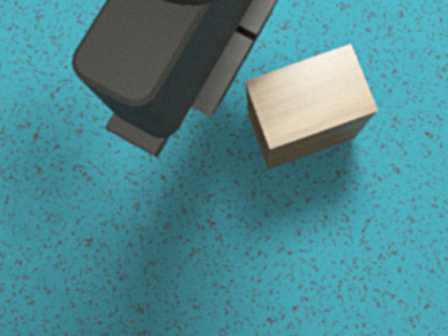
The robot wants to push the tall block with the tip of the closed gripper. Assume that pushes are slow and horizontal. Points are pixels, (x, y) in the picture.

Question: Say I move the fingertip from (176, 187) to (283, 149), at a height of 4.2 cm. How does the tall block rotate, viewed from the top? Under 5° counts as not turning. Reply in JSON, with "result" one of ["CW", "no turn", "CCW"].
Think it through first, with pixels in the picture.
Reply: In the picture, it goes mostly right.
The center of mass is at (305, 112).
The push's line passes below the center of mass.
Pushing right, below the center of mass, turns it counterclockwise.
Answer: {"result": "CCW"}
